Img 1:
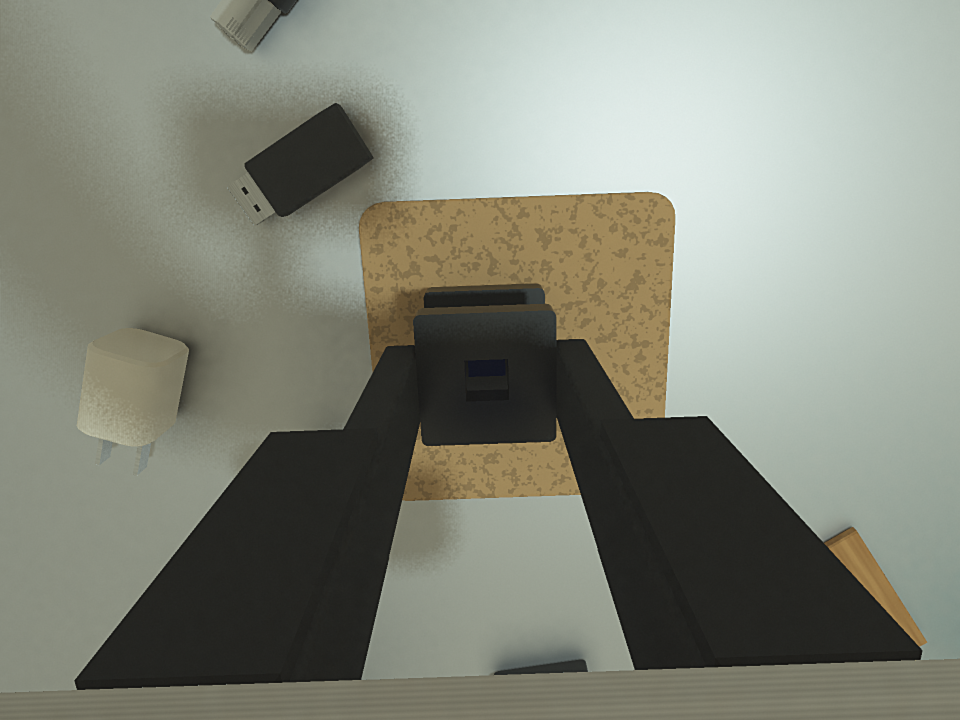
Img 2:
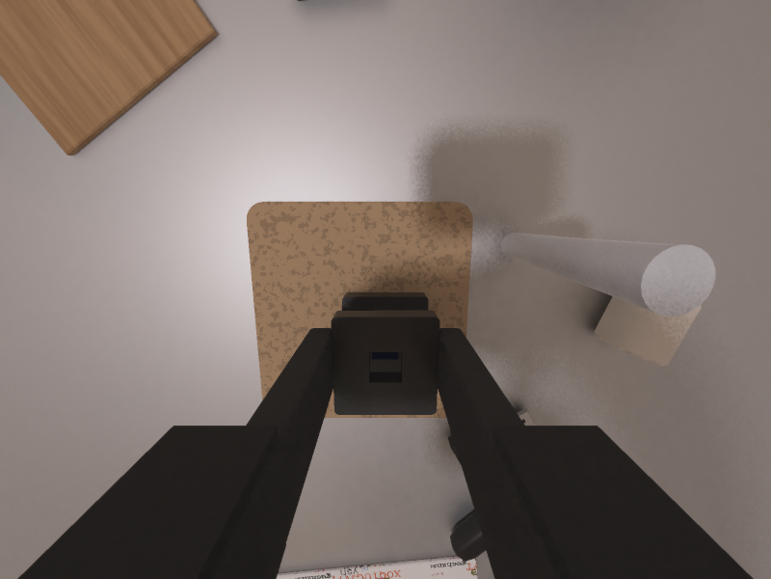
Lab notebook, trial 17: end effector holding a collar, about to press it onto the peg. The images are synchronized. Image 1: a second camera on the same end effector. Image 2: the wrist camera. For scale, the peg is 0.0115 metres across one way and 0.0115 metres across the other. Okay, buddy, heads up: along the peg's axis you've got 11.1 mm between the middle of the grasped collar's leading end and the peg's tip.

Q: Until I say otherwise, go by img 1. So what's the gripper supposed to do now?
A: It's lined up and straight, so slide it straight on.
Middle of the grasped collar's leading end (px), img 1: [486, 370]
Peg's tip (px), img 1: [486, 358]
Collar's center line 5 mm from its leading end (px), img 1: [486, 376]
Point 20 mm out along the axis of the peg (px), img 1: [487, 380]
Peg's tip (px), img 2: [385, 347]
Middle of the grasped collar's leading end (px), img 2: [385, 357]
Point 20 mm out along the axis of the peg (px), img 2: [385, 368]
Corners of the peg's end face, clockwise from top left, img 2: [371, 334], [398, 334], [398, 359], [371, 359]
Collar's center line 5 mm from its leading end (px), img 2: [385, 363]
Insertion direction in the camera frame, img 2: [0.00, -0.22, 0.98]
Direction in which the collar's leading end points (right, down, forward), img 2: [0.00, -0.22, 0.98]
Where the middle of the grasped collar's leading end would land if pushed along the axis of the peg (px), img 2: [385, 346]
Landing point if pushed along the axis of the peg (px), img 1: [486, 359]
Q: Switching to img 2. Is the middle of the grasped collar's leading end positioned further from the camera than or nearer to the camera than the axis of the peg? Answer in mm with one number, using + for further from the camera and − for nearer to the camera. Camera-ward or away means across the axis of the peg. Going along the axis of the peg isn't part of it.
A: -0.1
